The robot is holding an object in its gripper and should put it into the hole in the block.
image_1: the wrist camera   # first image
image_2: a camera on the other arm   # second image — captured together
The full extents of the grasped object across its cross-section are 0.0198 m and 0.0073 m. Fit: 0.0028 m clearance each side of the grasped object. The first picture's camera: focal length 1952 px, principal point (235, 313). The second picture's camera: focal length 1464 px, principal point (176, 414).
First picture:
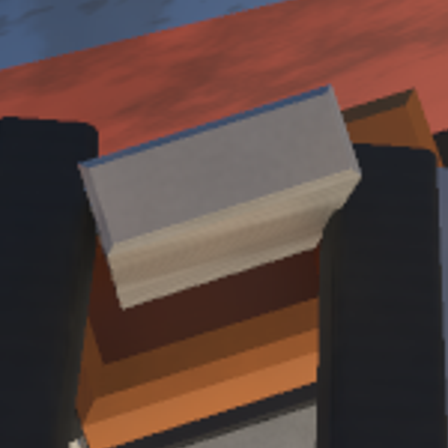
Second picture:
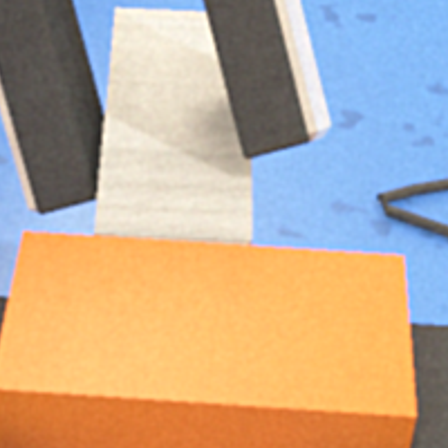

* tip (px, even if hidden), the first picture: (207, 243)
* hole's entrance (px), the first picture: (203, 268)
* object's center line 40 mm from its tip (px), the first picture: (217, 184)
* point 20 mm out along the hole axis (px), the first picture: (207, 225)
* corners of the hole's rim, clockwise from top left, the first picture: (65, 246), (300, 173), (340, 290), (103, 365)
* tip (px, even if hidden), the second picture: (172, 260)
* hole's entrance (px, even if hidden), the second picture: (164, 303)
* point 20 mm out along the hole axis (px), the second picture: (174, 202)
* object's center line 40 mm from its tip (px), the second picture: (181, 62)
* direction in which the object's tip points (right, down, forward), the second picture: [-0.03, 0.78, -0.63]
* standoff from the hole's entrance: 8.8 mm
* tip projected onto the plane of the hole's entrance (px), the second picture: (167, 306)
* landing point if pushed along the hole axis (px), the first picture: (205, 261)
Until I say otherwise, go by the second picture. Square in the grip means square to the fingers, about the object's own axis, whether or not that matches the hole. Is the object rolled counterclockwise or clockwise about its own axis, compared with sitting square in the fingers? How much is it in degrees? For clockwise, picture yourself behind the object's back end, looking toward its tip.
counterclockwise, 22°
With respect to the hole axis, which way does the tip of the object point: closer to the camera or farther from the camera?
farther
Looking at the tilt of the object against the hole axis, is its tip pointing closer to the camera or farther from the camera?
farther
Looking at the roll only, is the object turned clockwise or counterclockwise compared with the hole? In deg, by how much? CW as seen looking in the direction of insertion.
0°
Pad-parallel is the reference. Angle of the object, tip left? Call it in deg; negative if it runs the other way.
1
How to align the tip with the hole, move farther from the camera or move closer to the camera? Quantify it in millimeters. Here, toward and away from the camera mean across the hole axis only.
closer, 0.6 mm
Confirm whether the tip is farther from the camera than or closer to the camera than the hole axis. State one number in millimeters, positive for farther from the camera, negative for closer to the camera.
0.6
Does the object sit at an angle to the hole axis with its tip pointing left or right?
right
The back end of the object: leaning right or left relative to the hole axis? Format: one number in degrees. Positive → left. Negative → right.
2
